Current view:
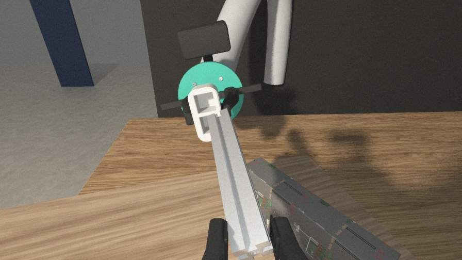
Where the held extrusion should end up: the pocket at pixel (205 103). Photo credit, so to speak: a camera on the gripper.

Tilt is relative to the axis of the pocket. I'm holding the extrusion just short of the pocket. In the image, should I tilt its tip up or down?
Down
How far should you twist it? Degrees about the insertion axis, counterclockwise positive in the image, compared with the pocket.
-10
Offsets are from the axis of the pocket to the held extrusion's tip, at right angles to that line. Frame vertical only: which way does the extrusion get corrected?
Toward the top
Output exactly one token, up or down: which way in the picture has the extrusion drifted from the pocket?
down
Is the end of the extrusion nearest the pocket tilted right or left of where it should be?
left
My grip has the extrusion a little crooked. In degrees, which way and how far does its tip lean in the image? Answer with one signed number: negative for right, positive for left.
8°
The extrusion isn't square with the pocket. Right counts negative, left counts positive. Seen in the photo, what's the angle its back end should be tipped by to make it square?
8°
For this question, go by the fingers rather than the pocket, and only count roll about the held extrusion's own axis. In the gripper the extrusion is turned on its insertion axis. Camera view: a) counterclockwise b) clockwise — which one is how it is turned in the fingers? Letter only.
a
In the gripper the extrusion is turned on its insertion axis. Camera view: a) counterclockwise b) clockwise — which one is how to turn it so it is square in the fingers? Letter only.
b
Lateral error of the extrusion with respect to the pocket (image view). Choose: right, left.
Right
